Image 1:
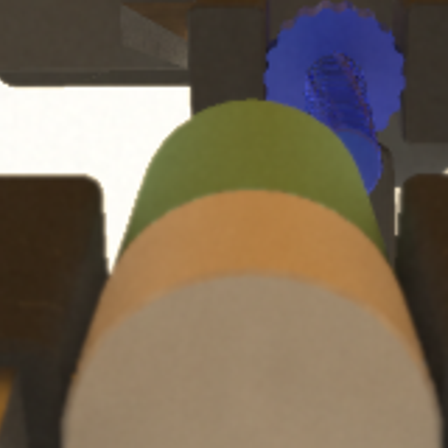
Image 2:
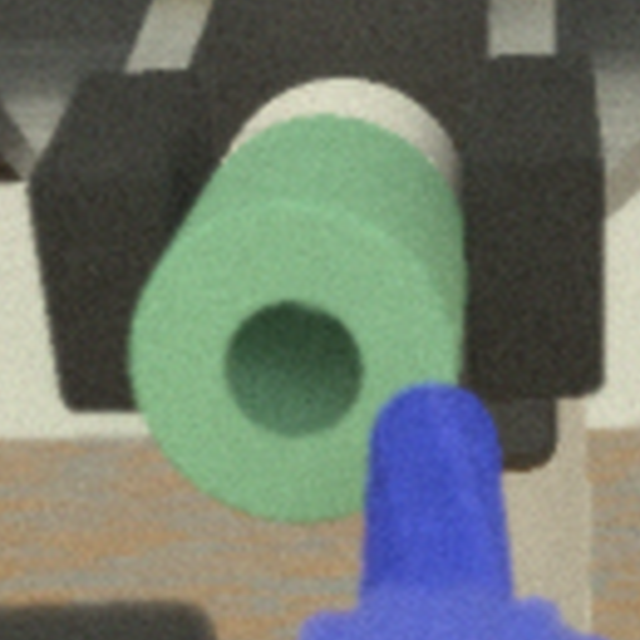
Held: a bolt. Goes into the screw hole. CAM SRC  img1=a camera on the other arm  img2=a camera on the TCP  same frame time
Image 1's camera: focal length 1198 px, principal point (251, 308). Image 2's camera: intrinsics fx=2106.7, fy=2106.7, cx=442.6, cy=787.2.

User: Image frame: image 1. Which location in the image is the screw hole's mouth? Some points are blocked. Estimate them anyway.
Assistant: (251, 212)

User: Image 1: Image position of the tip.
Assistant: (343, 166)

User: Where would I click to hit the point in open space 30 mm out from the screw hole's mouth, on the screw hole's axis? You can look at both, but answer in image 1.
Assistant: (251, 141)

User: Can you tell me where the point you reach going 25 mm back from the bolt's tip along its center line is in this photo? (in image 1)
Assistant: (337, 111)

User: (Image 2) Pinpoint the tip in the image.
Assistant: (432, 442)

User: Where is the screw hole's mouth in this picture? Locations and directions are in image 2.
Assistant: (293, 370)

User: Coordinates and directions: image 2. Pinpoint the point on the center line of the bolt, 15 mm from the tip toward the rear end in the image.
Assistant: (435, 535)

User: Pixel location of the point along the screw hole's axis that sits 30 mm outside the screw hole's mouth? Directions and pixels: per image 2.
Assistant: (241, 534)

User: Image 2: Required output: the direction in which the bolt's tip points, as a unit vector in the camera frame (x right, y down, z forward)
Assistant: [-0.02, -0.48, 0.88]

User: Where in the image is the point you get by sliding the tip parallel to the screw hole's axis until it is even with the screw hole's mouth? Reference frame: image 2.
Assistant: (437, 394)

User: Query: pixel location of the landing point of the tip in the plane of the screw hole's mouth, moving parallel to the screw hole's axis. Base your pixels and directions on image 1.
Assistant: (350, 192)

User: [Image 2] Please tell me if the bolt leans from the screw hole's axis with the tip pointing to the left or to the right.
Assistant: left

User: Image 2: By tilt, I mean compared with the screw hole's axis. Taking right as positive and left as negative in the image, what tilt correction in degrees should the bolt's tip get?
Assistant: 2.7°

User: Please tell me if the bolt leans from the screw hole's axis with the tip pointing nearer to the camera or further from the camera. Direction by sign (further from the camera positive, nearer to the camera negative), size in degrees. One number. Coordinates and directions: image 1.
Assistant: 1.1

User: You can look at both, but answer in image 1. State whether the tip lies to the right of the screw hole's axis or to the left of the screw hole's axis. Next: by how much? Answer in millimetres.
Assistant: 9.4 mm right

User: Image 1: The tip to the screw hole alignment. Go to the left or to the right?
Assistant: left
